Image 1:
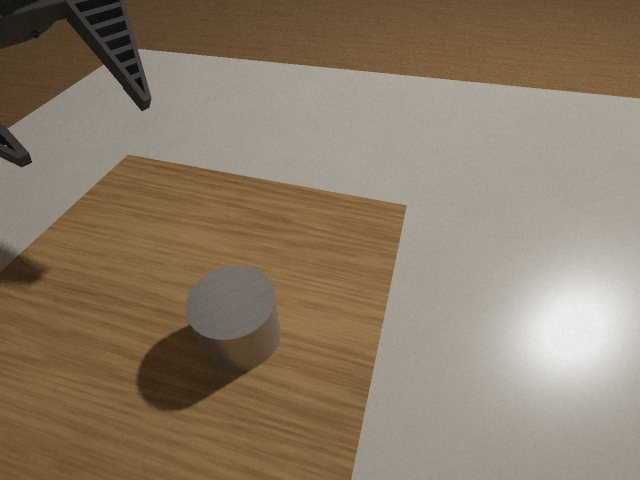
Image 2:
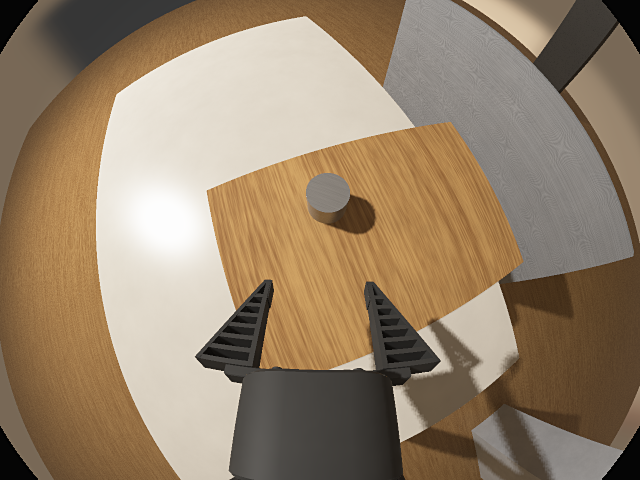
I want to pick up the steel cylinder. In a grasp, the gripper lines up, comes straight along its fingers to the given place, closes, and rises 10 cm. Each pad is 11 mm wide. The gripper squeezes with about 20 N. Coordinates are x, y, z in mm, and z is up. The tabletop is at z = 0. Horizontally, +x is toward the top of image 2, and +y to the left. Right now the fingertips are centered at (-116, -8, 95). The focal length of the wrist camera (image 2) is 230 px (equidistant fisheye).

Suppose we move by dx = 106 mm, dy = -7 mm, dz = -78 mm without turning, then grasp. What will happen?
It's held firmly, and lifts cleanly.

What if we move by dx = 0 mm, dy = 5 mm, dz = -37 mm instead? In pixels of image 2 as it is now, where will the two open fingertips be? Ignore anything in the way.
(276, 287) and (350, 288)

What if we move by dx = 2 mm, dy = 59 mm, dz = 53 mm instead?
(152, 268) and (257, 276)
